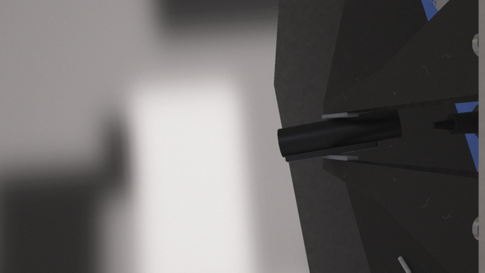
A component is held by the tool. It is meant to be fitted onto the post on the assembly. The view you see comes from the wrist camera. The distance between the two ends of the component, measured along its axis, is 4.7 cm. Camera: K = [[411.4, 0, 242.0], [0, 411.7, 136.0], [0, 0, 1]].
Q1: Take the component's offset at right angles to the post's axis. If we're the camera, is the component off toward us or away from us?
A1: away from us

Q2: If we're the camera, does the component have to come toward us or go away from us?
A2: toward us
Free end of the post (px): (432, 125)

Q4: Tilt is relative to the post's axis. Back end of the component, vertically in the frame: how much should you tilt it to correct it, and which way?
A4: 6°, up

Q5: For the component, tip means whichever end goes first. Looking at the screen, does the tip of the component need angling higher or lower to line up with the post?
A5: Lower

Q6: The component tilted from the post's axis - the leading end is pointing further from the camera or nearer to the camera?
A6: Nearer

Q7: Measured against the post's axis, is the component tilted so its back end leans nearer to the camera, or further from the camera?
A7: Further
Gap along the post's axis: 0.0103 m
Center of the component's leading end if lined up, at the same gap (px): (406, 127)
